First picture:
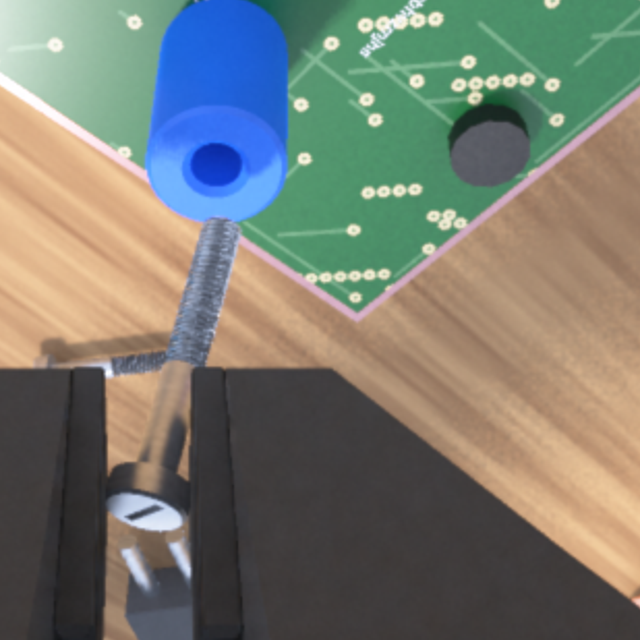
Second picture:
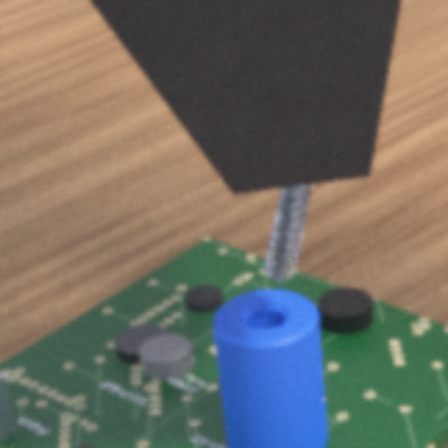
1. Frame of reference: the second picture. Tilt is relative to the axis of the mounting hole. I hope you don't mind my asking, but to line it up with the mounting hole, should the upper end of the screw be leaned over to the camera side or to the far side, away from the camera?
Far side
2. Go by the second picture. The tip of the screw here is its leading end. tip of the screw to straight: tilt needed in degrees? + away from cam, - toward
-12°
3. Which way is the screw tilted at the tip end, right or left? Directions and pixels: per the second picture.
Left
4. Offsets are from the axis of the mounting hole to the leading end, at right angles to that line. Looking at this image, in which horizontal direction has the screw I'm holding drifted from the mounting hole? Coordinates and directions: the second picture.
To the right.
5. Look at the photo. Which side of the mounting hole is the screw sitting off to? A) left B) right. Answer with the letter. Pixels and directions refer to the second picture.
B
